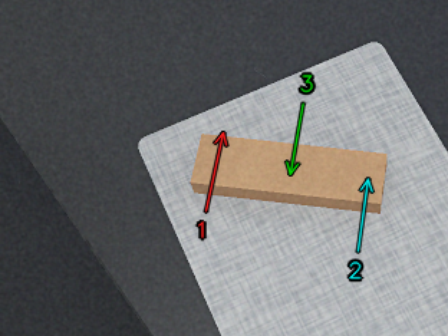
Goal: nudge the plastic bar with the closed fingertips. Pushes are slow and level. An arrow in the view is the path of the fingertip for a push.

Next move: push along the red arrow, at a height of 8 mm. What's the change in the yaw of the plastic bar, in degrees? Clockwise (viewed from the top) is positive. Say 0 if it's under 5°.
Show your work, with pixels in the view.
The push goes from [206, 211] to [223, 133].
In the view, it goes mostly up.
The center of mass is at [290, 173].
The push's line passes left of the center of mass.
Pushing up, left of the center of mass, turns it clockwise.
Answer: 41
